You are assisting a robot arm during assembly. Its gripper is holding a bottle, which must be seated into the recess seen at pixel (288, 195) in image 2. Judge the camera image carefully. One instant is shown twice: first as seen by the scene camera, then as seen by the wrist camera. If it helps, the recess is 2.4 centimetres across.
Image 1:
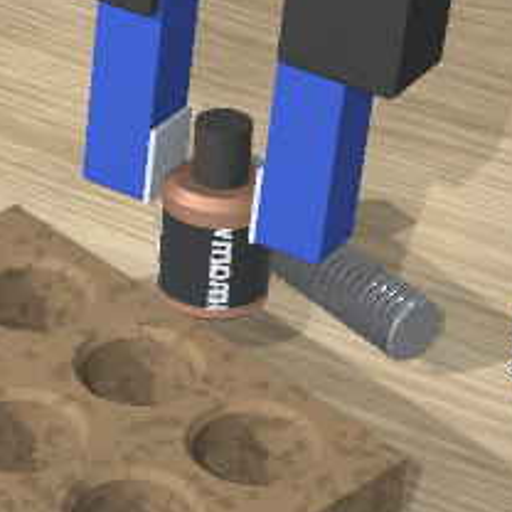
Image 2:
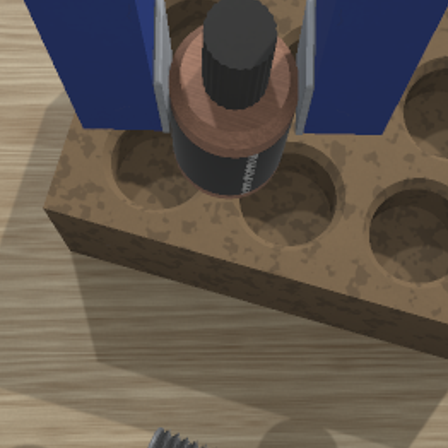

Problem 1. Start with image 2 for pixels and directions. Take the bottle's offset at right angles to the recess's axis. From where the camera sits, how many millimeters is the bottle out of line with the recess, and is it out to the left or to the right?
14.8 mm, to the left
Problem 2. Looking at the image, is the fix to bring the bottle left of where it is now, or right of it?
The fix is to bring it right.
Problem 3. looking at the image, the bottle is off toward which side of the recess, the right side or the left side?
the left side
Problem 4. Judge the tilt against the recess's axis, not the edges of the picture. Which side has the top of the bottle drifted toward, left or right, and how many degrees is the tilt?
Right, 3°
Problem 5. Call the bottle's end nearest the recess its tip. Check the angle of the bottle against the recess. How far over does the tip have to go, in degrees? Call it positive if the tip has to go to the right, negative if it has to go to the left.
+3°
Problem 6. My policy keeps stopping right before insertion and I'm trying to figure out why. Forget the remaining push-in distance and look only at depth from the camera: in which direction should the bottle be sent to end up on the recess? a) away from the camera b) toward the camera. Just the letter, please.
a
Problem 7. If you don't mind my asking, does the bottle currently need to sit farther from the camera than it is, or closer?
farther
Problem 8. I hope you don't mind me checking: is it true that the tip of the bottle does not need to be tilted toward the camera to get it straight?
No
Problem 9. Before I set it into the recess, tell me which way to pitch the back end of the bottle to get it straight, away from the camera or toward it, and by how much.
Away from the camera by 5°
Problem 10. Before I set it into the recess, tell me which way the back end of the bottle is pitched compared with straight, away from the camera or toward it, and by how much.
Toward the camera by 5°
